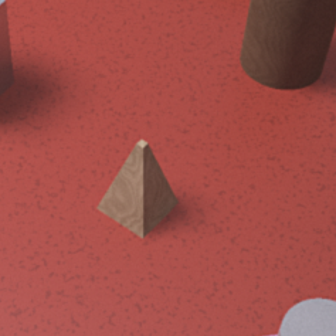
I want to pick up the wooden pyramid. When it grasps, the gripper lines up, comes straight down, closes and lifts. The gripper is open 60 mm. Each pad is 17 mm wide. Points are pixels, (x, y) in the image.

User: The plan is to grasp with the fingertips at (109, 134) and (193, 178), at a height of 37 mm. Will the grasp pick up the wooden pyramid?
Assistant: Yes.
